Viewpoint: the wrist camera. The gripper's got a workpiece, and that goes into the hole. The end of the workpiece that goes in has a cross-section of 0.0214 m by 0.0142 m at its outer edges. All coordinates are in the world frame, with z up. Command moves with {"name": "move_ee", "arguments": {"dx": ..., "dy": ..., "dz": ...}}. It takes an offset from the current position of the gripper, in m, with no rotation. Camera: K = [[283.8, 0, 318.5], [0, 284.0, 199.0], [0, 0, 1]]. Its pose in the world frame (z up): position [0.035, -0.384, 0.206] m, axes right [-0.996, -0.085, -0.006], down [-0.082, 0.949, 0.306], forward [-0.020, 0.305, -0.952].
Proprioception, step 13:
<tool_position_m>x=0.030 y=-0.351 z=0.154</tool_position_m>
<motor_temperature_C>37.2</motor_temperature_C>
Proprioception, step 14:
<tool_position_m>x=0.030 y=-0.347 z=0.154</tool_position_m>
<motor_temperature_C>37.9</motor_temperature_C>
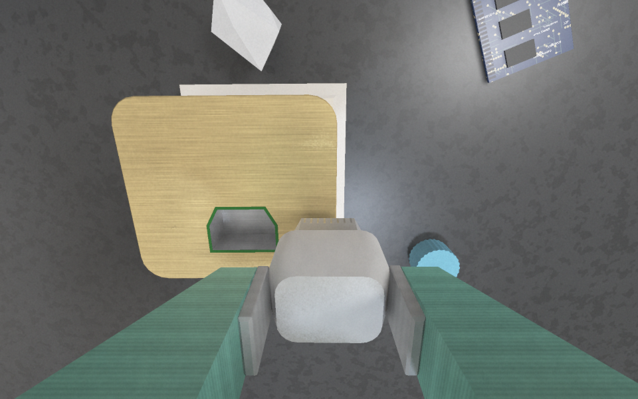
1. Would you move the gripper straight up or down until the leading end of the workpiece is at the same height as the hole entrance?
{"name": "move_ee", "arguments": {"dx": 0.000, "dy": 0.000, "dz": -0.011}}

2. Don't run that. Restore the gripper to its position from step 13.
{"name": "move_ee", "arguments": {"dx": 0.000, "dy": -0.004, "dz": 0.000}}

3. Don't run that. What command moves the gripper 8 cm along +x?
{"name": "move_ee", "arguments": {"dx": 0.080, "dy": 0.000, "dz": 0.000}}
